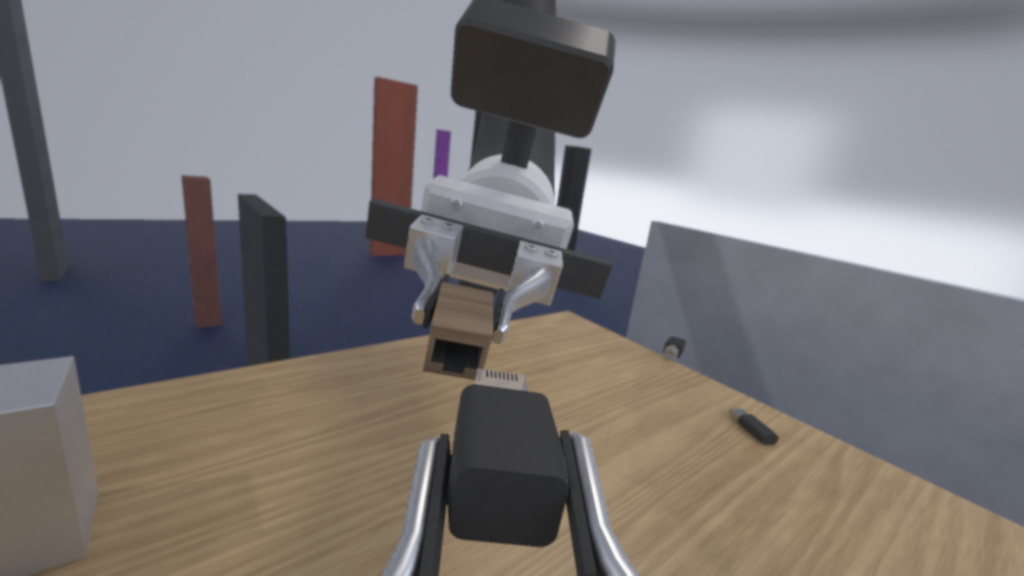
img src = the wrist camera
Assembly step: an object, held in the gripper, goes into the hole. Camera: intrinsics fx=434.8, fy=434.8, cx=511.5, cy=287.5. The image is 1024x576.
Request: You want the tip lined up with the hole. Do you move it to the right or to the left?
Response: Left

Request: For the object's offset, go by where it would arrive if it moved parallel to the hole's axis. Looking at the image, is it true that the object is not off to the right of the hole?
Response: No
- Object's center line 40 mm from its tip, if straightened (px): [501, 543]
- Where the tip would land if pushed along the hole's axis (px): [498, 364]
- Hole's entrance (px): [456, 354]

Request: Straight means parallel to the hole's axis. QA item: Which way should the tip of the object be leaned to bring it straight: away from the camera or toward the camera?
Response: The tip should be leaned 11° toward the camera.

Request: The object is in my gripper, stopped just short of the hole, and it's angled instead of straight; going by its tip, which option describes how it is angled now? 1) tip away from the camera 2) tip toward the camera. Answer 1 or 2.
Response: 1
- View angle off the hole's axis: 35°

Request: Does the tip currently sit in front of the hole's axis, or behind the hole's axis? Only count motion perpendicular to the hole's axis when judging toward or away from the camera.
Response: Behind

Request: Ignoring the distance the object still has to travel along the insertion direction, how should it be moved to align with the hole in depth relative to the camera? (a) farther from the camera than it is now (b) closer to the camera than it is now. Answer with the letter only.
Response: b
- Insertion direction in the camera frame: [-0.04, -0.44, 0.90]
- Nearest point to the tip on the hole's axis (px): [454, 372]
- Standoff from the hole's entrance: 8 mm
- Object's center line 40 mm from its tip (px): [508, 506]
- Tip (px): [499, 383]

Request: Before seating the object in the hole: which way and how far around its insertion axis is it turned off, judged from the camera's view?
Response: counterclockwise 3°

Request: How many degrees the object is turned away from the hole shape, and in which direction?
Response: 3° counterclockwise
